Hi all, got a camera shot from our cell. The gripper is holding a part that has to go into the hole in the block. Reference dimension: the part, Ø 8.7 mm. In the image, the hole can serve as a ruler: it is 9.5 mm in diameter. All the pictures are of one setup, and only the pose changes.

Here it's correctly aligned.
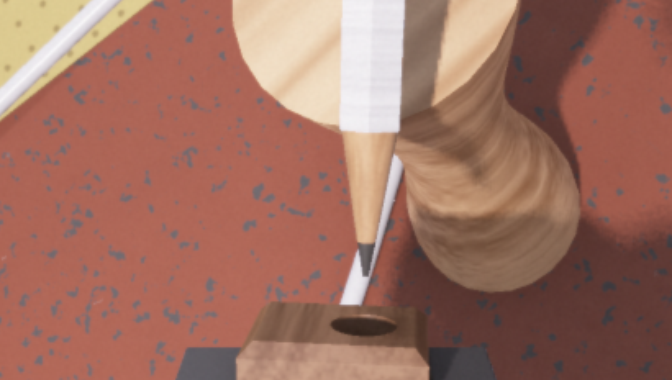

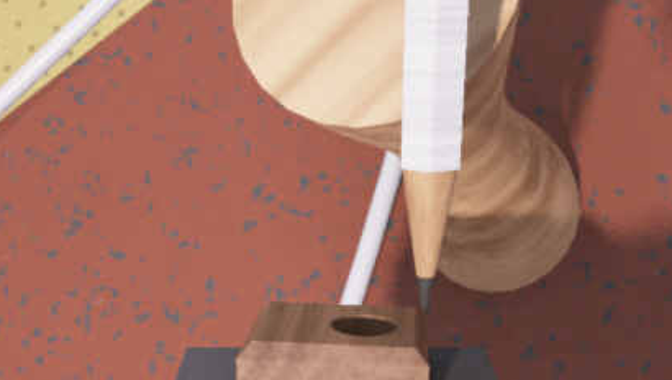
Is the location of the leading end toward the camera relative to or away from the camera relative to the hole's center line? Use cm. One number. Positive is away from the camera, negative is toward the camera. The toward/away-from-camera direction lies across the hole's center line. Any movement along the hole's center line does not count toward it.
0.08
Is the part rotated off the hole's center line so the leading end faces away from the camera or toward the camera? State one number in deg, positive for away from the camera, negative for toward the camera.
1.3
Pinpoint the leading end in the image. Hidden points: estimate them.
(424, 308)
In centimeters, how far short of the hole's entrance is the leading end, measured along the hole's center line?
0.25 cm

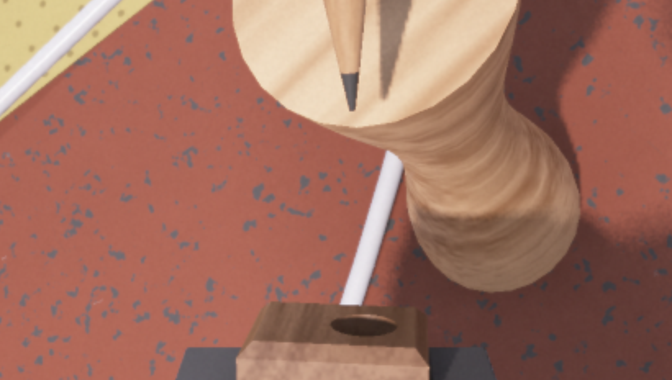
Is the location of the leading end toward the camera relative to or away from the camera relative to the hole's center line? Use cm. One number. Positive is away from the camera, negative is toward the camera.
0.24
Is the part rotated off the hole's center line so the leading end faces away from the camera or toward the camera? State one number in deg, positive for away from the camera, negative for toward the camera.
6.1
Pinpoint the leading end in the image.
(352, 110)
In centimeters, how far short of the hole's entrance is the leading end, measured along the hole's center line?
2.92 cm

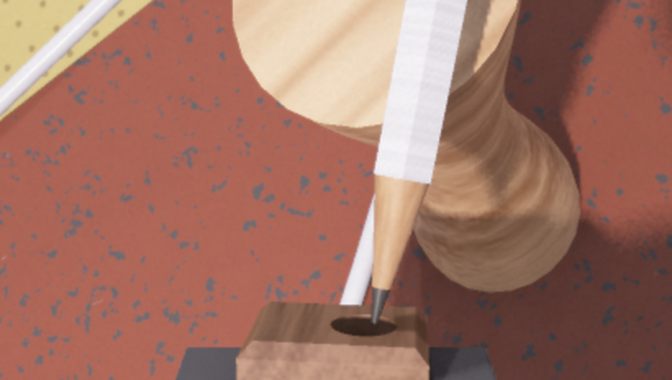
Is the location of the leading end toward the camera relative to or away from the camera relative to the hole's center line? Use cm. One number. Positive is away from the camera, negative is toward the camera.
-0.16
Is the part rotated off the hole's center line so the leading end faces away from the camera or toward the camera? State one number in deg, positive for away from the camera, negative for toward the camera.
-9.5
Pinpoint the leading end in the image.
(374, 322)
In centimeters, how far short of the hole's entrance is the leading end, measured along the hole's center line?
0.10 cm

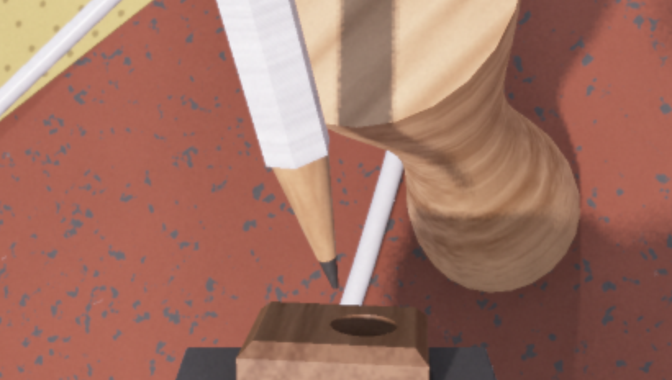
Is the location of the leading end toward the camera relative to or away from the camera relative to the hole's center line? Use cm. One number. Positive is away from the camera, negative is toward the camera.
-0.44
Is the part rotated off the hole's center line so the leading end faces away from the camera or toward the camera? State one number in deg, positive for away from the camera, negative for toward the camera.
16.4
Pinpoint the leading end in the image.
(335, 287)
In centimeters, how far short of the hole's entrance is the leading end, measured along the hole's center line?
0.68 cm

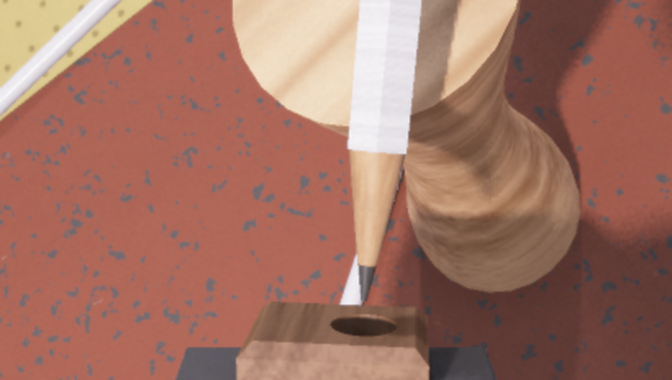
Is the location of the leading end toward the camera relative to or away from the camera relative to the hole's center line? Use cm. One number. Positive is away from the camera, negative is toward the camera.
-0.27
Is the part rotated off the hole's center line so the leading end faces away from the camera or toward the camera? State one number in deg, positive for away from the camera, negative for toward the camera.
-6.9
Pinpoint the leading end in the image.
(363, 300)
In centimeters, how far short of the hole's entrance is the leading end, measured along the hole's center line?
0.45 cm

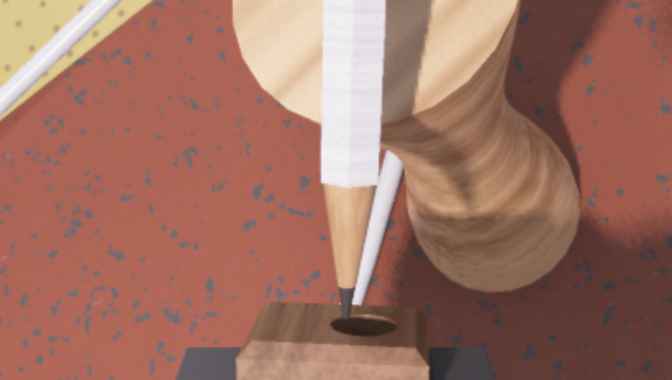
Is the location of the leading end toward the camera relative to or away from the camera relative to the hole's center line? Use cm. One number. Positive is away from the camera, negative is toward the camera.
0.25
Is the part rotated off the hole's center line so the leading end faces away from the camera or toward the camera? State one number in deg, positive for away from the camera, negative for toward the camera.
2.7
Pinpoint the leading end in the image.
(346, 317)
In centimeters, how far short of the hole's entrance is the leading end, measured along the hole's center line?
0.02 cm

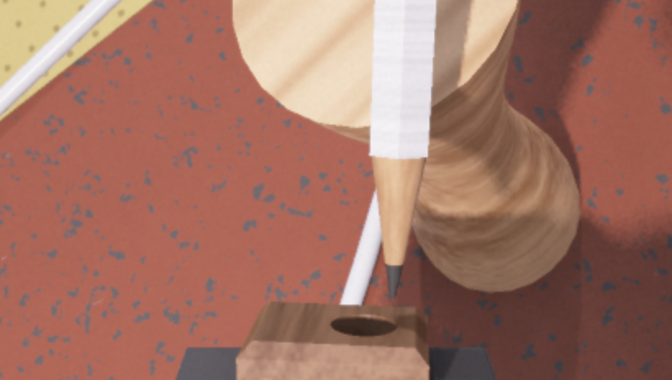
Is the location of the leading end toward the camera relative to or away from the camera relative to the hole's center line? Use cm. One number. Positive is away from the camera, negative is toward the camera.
0.17
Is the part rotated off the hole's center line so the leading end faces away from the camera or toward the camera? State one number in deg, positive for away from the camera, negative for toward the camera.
0.0
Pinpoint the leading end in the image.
(392, 297)
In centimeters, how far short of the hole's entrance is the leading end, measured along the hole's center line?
0.38 cm
